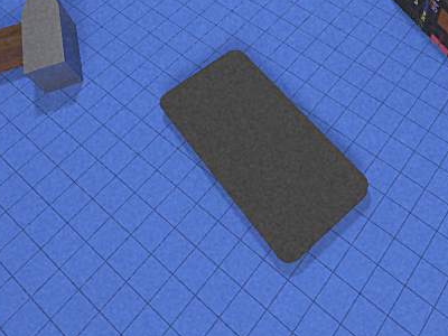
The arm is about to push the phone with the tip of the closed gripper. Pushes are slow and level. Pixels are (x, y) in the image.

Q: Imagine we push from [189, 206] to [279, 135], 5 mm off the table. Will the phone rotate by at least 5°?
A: Yes
